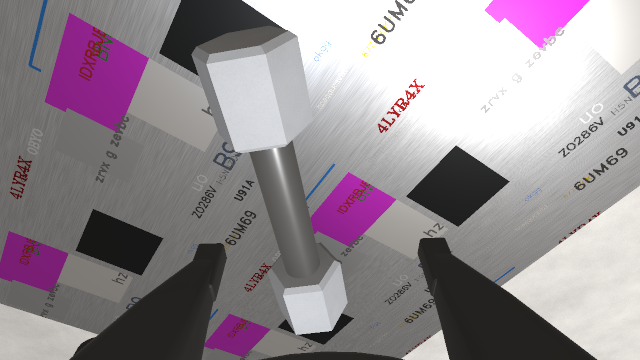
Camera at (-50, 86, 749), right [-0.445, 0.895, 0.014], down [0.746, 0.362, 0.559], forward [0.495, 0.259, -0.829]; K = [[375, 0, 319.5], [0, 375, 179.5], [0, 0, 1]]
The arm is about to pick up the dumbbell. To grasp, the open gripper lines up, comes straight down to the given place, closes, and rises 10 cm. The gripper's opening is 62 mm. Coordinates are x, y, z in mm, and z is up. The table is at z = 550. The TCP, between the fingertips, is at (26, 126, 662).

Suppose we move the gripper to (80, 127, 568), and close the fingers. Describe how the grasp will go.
It's held firmly, and lifts cleanly.

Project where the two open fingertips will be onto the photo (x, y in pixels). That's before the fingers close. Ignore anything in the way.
(228, 198) and (332, 196)
